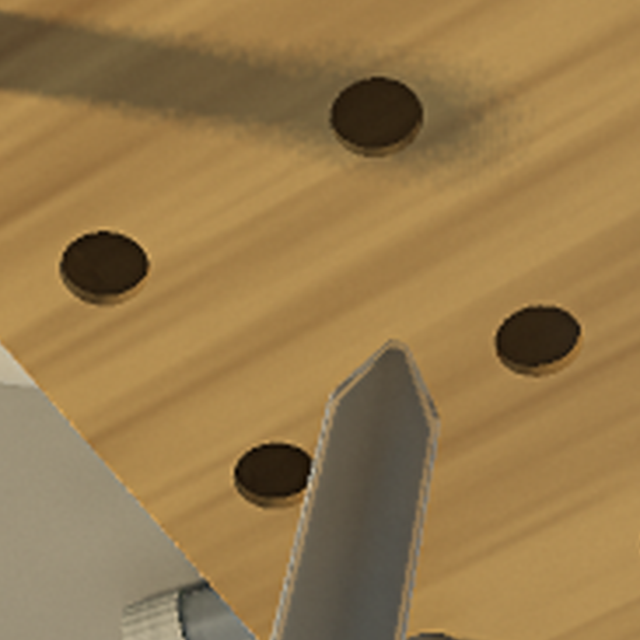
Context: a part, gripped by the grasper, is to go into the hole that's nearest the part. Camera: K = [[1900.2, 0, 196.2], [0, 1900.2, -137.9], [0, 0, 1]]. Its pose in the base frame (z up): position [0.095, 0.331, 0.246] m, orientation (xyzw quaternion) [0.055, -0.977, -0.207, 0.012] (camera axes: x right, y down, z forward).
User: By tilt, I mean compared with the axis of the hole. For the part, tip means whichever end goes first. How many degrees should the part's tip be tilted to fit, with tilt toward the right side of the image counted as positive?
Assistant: -13°

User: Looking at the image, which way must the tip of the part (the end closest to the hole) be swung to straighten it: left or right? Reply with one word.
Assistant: left

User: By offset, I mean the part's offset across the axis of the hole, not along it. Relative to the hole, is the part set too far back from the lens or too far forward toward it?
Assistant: Too far forward toward the lens, 1.5 mm.

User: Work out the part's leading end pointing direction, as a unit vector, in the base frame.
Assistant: [-0.22, -0.07, -0.97]

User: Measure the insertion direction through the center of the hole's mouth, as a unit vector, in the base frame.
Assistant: [0.00, 0.00, -1.00]

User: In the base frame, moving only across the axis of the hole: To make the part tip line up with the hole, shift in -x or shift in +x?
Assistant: -x

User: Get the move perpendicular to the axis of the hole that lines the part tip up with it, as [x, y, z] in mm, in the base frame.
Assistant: [-1.7, 1.0, 0.0]
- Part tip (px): [396, 350]
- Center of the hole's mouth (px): [376, 117]
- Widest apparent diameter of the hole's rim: 94 px
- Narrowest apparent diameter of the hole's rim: 80 px
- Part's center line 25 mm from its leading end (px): [346, 600]
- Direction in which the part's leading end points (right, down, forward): [0.23, -0.44, 0.87]
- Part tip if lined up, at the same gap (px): [416, 362]
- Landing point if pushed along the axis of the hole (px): [360, 106]
